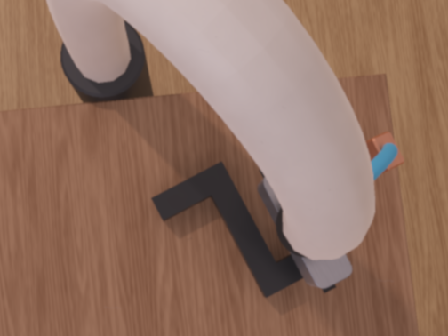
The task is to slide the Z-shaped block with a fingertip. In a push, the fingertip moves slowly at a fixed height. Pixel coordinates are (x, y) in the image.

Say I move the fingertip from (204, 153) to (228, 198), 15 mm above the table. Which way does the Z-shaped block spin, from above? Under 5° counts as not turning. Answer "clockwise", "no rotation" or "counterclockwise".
no rotation
